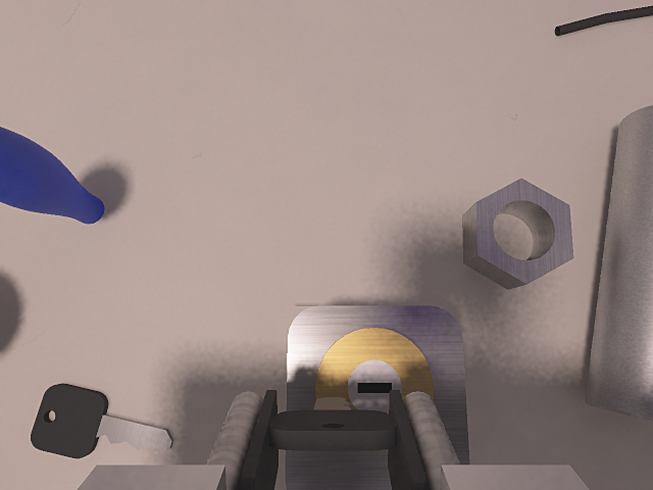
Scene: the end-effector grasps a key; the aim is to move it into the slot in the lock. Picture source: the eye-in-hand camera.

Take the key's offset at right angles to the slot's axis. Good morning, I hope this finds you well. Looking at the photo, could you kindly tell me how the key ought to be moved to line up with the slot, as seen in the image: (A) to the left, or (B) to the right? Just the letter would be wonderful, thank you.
B
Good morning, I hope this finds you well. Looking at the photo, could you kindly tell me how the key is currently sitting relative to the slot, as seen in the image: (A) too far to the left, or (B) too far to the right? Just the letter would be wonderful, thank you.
A
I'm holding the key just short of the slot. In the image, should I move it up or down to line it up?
up
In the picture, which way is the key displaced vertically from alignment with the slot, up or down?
Down
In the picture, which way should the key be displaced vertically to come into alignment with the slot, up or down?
Up
